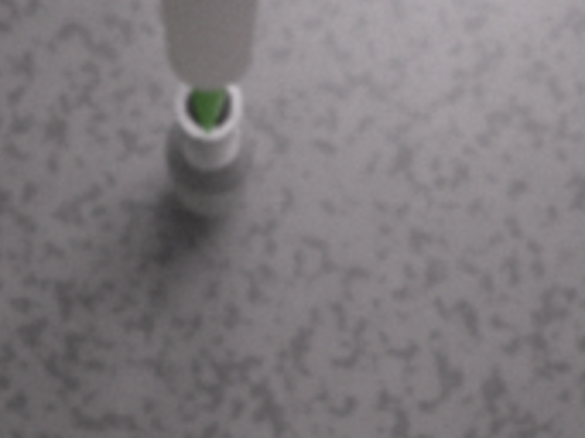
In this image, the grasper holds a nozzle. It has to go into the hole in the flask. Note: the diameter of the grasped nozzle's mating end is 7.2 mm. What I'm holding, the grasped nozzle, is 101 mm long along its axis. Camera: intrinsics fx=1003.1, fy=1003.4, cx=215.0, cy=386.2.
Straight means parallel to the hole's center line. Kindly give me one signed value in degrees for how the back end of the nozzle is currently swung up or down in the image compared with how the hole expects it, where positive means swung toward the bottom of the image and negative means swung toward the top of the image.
-6°
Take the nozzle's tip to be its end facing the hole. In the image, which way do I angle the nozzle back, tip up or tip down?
Tip up
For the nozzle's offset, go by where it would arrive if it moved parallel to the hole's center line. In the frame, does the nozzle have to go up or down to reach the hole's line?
It has to go up in the frame.
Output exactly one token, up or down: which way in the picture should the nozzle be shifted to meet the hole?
up
